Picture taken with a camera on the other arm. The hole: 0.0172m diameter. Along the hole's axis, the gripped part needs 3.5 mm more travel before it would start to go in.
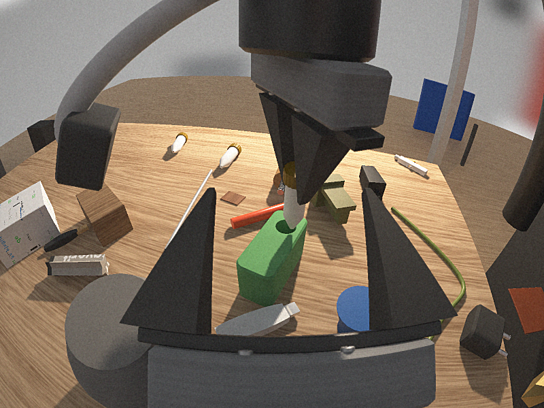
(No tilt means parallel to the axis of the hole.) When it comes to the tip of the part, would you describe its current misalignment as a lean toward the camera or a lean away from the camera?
Away
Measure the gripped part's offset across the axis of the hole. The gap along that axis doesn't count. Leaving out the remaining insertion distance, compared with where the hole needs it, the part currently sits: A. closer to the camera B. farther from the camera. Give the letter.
A
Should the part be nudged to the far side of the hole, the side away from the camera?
Yes
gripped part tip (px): [291, 227]
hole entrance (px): [286, 226]
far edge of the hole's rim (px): [286, 219]
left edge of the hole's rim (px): [275, 225]
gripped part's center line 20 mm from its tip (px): [294, 209]
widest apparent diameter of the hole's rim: 21 px
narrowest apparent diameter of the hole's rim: 14 px
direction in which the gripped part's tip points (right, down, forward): [-0.03, 0.73, 0.68]
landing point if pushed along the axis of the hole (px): [291, 230]
